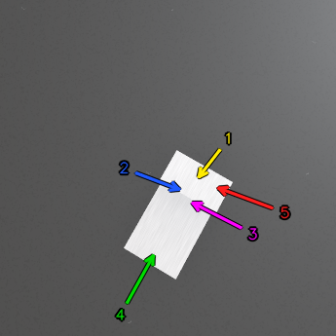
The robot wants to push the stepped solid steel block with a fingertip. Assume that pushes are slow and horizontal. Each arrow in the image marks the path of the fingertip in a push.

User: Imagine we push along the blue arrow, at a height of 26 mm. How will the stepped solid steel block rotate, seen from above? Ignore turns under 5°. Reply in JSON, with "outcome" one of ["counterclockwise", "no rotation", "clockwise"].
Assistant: {"outcome": "clockwise"}
